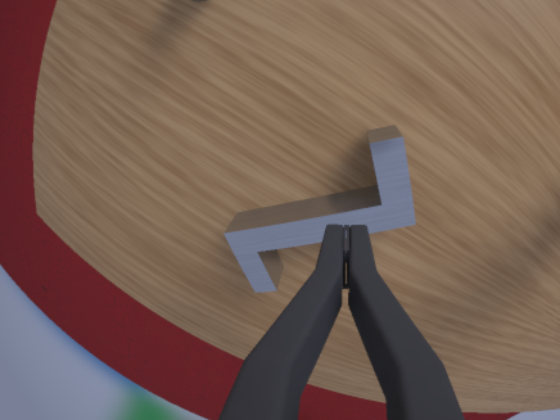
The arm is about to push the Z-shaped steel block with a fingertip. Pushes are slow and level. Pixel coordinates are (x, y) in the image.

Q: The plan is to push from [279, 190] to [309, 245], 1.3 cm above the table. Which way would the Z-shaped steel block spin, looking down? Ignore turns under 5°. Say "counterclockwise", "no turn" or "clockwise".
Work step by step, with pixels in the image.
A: In the image, it goes mostly down.
The center of mass is at [316, 219].
The push's line passes left of the center of mass.
Pushing down, left of the center of mass, turns it counterclockwise.
Answer: counterclockwise
